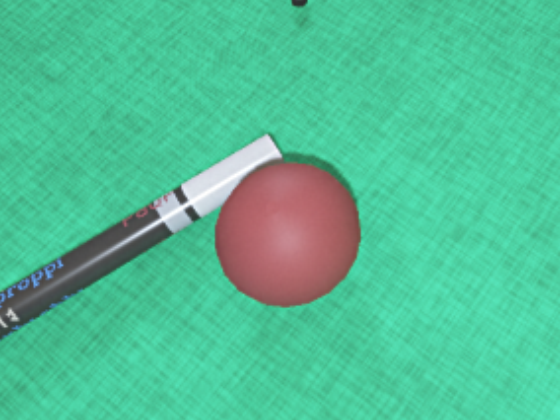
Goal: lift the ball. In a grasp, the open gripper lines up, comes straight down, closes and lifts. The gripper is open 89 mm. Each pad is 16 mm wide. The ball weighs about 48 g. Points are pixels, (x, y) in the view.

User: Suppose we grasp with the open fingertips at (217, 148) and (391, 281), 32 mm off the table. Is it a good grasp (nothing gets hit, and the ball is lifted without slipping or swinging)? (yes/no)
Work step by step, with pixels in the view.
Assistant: Way in: clear.
The fingers overlap it by 21 mm from their tips.
Width at the pads: 51 mm
Once gripped, the pads press on it about 10° from head-on.
Weight: about 48 g
Center of mass: (289, 233), 8 mm horizontally from the middle of where it's gripped
The pads can hold that.
Answer: yes
